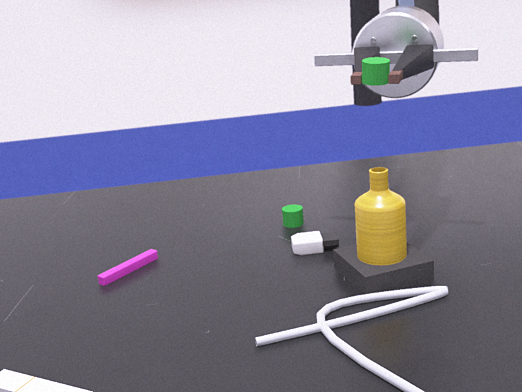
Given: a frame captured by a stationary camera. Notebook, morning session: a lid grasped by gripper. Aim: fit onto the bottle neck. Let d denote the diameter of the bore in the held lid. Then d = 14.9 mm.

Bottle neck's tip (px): [378, 169]
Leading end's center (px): [375, 82]
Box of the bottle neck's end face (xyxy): [369, 166, 387, 172]
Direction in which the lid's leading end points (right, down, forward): [0.04, 0.91, 0.40]
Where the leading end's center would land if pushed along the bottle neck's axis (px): [378, 170]
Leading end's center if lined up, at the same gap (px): [375, 81]
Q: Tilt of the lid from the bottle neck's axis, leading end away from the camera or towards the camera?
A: Away
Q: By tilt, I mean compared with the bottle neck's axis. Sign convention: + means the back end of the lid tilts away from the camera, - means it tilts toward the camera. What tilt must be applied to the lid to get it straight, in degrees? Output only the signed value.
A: +3.9
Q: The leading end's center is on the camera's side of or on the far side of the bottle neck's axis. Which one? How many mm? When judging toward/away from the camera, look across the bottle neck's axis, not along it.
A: Can't tell exactly from this view: somewhere between 8.0 mm to the camera's side and 3.0 mm to the far side. A closer look or another angle would help.
